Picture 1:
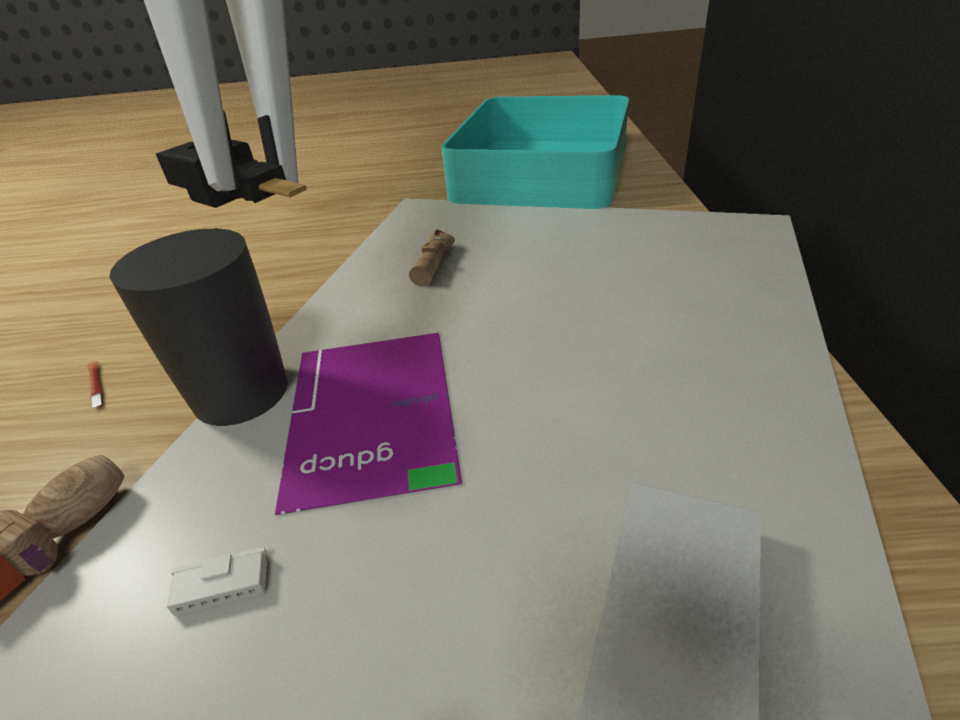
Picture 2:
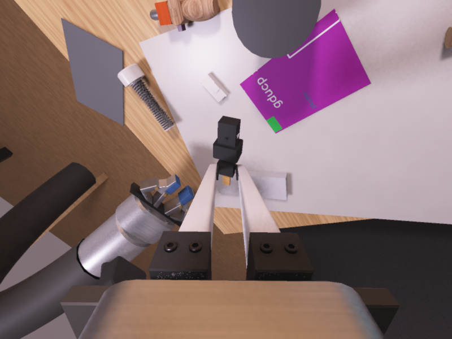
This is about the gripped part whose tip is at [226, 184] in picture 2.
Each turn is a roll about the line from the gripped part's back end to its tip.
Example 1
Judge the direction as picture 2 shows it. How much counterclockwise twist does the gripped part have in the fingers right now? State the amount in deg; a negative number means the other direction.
-19
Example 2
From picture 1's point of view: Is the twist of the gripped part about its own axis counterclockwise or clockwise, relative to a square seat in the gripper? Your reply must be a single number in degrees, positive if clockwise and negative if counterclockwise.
-19
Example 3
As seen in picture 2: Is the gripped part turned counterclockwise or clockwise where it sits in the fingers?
clockwise
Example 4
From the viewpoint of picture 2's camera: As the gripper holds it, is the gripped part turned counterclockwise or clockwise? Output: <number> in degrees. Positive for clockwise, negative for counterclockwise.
19
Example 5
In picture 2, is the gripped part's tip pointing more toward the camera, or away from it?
away
